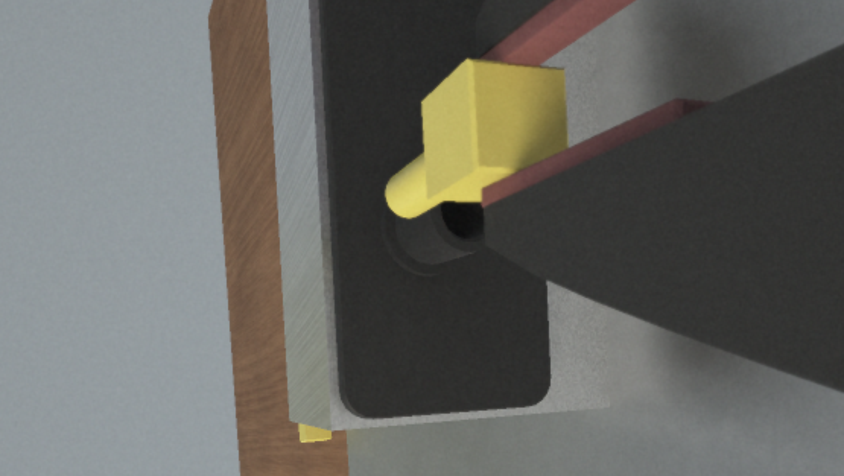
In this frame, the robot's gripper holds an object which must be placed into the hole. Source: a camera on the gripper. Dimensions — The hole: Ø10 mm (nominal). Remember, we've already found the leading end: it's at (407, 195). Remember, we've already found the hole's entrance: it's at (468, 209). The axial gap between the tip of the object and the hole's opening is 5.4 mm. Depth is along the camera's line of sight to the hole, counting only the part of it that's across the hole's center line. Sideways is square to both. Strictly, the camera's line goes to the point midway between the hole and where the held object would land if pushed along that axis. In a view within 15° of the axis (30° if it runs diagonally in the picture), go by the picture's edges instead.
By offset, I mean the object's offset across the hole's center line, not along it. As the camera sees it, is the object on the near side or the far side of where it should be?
the near side
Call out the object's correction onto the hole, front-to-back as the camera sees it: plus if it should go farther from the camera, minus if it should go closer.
+12.1 mm
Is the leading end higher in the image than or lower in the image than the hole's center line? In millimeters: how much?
6.6 mm higher
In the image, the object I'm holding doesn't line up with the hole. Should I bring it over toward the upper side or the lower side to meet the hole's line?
lower
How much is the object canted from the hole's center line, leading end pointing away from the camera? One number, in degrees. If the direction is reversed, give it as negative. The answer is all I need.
1
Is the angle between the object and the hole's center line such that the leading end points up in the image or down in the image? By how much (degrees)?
2° down
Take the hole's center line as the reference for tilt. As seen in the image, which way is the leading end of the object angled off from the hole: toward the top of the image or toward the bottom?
bottom
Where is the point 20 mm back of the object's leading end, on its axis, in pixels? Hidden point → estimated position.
(457, 161)
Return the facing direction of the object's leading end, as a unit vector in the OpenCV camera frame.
[-0.35, 0.00, 0.94]
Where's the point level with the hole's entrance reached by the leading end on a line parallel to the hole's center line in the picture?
(395, 201)
